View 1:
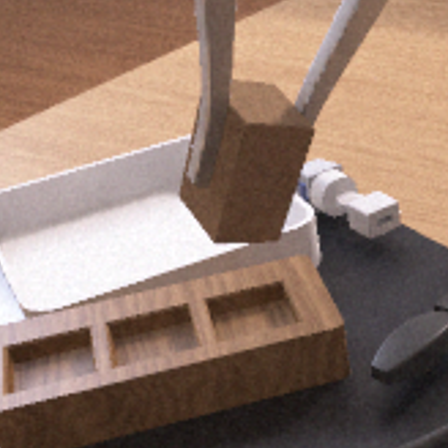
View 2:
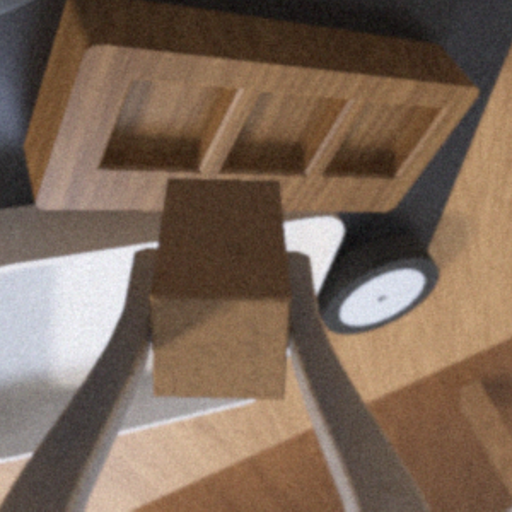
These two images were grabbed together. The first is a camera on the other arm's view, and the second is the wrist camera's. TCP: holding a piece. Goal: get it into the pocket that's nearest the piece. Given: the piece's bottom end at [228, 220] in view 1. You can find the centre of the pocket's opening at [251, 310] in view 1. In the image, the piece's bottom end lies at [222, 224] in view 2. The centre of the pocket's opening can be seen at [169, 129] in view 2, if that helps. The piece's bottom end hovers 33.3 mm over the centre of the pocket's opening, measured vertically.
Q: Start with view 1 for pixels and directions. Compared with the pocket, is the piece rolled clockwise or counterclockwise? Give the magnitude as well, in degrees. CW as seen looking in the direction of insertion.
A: Counterclockwise, 19 degrees
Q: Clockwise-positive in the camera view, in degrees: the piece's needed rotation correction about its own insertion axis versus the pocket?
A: 19°
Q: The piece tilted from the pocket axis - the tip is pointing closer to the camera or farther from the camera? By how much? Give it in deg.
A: Farther, 9 degrees
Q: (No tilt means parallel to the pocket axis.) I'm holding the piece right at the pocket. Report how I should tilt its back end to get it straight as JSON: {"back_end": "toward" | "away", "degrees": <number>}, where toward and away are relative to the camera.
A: {"back_end": "away", "degrees": 9}
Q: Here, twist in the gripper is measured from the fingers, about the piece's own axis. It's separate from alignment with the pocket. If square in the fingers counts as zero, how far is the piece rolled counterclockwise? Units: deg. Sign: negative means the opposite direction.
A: 0
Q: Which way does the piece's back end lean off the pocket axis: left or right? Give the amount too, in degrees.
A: Right, 25 degrees
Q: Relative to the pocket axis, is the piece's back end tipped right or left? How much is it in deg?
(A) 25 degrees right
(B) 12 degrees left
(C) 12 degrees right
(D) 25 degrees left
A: A
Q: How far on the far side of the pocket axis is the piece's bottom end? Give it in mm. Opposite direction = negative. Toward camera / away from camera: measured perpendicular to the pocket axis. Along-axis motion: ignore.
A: -3.8
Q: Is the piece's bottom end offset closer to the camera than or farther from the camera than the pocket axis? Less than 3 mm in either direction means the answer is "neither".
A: Closer
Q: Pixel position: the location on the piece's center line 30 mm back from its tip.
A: [254, 126]
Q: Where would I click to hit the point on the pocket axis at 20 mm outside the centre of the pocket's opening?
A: [238, 255]
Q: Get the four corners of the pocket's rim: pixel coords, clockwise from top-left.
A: [204, 299], [281, 281], [300, 320], [218, 341]
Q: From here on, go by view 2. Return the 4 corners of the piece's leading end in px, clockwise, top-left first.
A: [170, 178], [276, 181], [271, 266], [171, 264]
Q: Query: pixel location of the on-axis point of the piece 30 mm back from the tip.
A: [220, 321]
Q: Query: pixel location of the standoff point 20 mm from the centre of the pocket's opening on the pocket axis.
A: [194, 189]
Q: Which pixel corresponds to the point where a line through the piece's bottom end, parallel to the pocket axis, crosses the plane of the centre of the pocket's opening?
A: [178, 118]
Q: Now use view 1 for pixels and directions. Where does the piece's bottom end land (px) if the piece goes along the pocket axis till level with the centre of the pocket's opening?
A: [250, 316]
